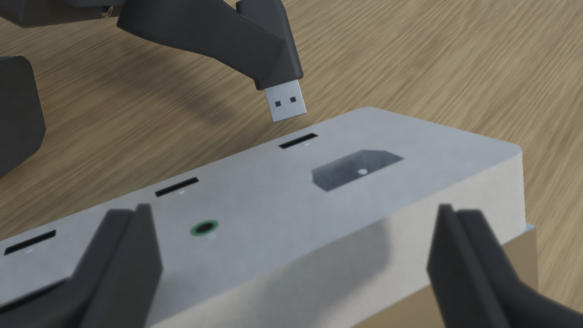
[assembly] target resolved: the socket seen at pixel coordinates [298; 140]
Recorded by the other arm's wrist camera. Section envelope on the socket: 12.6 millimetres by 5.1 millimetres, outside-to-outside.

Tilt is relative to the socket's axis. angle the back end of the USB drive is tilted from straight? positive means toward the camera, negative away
-17°

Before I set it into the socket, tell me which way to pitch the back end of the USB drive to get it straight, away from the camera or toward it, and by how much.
Toward the camera by 17°

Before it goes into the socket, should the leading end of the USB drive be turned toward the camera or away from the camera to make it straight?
away

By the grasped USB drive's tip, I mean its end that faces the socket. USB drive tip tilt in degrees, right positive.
2

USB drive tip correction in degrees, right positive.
-2

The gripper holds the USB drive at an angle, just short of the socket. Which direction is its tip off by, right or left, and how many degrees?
Right, 2 degrees

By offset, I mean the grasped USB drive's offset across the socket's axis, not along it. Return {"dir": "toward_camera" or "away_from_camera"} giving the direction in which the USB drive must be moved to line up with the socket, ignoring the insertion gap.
{"dir": "toward_camera"}

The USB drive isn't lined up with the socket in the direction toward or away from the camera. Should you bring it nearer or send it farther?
Nearer

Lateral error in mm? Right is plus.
-0.8 mm

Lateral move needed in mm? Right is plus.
0.8 mm
